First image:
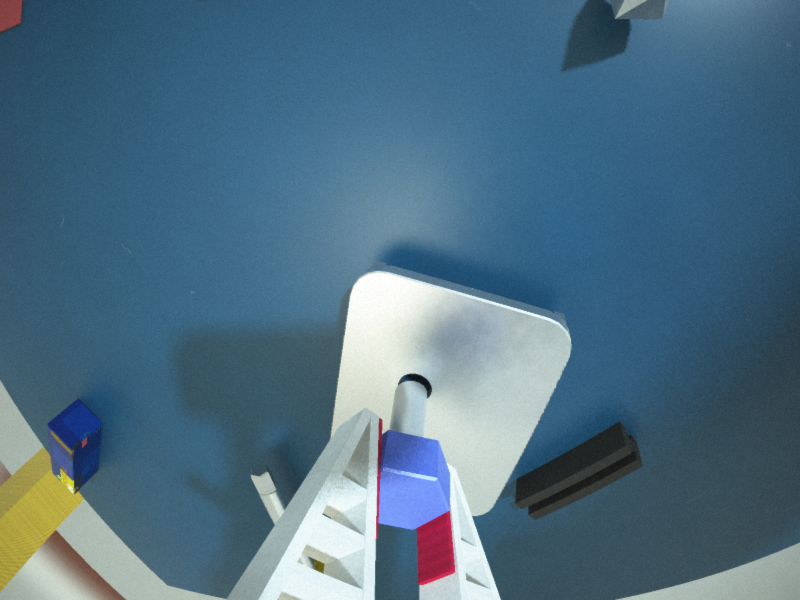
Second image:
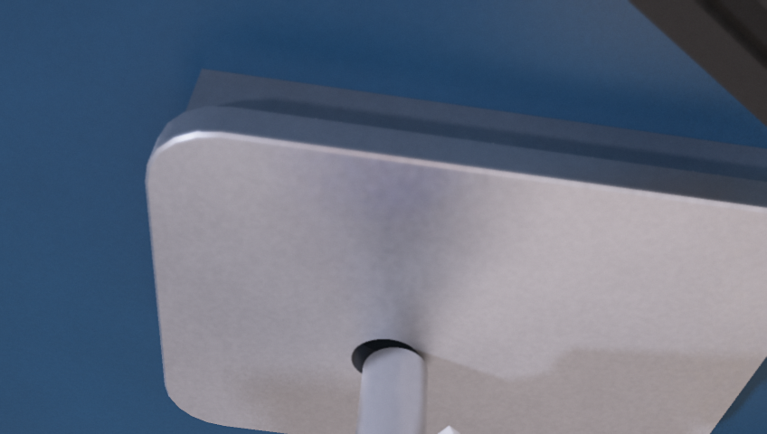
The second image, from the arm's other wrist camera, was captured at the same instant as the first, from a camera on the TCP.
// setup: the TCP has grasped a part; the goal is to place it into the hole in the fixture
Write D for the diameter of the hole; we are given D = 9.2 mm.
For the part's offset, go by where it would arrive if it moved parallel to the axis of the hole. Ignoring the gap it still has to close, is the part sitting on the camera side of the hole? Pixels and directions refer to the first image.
No

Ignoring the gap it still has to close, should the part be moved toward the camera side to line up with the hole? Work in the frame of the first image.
Yes

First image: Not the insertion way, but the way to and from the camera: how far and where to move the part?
1.4 mm closer to the camera

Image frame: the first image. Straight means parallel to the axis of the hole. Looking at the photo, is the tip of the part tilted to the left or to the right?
To the left.

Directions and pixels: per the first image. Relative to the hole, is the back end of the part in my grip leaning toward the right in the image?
Yes
